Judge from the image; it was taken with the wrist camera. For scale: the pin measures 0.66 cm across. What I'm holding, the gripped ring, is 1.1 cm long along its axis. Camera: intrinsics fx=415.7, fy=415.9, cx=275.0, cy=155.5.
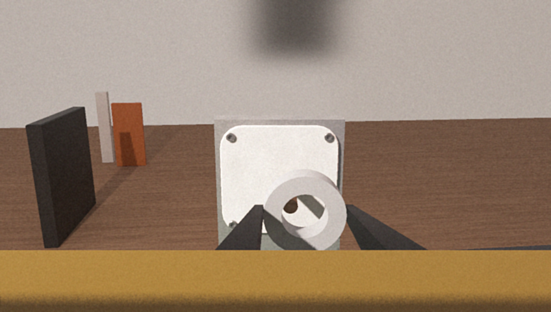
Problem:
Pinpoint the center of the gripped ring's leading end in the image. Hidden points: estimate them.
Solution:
(302, 206)
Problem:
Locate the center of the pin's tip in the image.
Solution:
(290, 206)
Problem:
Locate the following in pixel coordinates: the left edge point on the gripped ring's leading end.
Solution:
(264, 211)
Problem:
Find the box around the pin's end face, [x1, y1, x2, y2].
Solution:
[282, 199, 298, 213]
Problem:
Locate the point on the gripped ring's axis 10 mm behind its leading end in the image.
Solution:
(304, 215)
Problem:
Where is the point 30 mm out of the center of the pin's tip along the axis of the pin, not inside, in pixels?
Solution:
(293, 238)
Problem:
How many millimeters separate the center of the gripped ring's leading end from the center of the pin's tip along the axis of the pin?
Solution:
2.8 mm
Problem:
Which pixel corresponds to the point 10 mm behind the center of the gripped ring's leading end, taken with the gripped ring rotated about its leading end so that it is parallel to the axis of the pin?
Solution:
(304, 215)
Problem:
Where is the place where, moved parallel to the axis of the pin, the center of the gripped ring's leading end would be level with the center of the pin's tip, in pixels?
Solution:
(302, 203)
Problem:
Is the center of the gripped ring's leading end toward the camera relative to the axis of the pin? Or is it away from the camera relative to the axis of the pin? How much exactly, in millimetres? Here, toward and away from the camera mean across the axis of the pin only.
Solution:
Toward, 0.5 mm
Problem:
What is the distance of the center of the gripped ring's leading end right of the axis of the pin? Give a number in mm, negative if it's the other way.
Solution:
5.3
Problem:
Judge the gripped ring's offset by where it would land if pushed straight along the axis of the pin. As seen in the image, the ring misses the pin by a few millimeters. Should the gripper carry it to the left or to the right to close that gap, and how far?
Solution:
To the left, 5.3 mm
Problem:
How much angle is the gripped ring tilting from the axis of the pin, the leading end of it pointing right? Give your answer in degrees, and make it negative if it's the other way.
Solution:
0
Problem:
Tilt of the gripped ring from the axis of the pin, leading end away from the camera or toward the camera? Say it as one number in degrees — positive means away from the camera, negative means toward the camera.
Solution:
0
